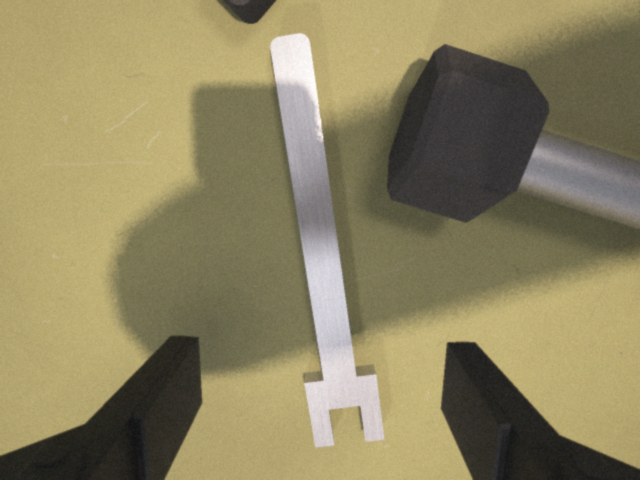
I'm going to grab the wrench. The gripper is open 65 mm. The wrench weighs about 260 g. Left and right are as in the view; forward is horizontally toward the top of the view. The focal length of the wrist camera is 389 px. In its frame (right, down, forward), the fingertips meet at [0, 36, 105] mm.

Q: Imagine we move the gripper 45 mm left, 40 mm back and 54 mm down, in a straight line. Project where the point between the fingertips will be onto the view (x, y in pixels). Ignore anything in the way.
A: [217, 387]

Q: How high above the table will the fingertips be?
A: 31 mm

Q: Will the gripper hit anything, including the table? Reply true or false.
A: false

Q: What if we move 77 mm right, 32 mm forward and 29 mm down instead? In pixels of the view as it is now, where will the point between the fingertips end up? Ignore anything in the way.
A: [561, 233]

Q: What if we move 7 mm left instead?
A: [296, 372]

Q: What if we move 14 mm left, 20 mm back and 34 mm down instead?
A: [284, 370]

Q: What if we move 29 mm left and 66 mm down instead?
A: [256, 289]

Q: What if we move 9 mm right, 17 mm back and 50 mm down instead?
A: [345, 343]

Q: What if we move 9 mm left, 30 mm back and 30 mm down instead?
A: [296, 400]
